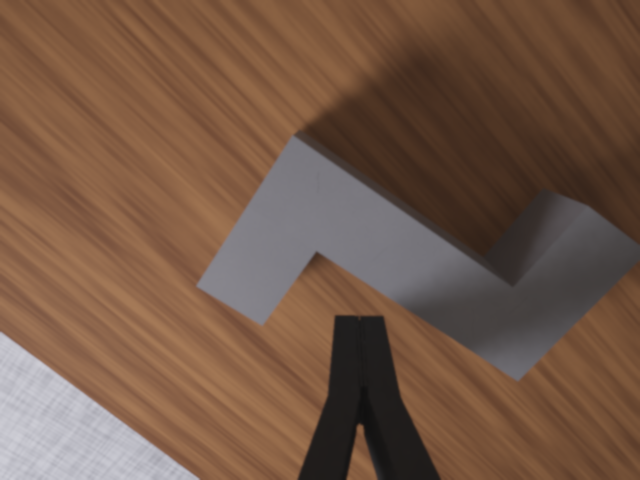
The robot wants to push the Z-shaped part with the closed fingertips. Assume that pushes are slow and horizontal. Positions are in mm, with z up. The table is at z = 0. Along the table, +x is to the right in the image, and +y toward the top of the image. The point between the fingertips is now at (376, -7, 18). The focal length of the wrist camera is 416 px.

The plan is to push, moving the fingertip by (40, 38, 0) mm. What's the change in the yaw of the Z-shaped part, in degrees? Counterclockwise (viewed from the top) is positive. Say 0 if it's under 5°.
28
